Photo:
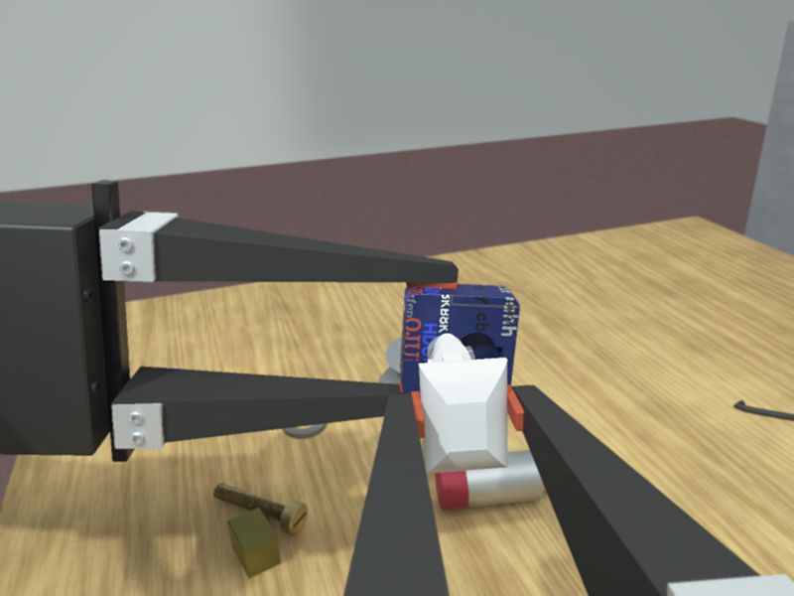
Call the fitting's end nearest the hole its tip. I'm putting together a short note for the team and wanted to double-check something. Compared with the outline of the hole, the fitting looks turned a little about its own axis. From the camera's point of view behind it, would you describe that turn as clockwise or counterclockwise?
Counterclockwise
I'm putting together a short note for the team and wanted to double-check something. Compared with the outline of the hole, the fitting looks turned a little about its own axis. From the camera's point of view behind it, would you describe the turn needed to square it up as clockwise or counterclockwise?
Clockwise
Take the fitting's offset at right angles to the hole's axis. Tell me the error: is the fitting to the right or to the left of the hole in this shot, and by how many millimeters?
To the left, 10.4 millimeters
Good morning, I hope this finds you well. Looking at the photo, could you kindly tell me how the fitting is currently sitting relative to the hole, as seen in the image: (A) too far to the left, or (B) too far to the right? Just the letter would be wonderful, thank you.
A
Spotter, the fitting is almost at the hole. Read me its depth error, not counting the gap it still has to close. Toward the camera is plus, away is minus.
+4.6 mm
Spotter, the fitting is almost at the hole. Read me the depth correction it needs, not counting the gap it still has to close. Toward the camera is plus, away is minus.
-4.6 mm
